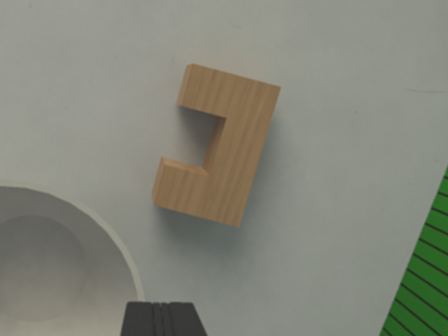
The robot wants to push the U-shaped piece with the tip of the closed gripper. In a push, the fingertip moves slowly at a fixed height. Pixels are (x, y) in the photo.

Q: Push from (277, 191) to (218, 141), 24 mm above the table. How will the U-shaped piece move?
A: It slides along with almost no turn.
